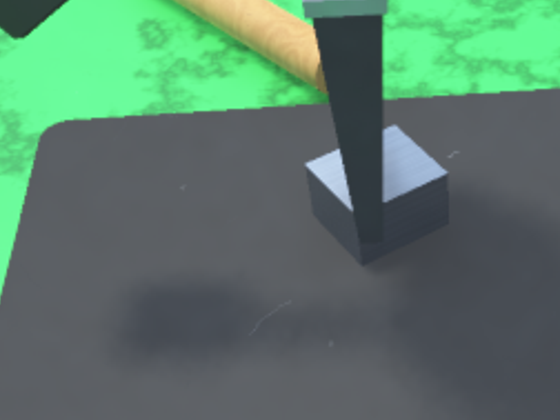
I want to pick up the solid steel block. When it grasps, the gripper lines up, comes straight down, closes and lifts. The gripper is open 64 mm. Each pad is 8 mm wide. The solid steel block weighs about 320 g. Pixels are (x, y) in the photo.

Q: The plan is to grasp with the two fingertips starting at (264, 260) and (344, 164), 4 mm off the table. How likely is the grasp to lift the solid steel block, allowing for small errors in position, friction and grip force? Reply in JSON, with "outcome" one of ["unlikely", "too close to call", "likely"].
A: {"outcome": "unlikely"}
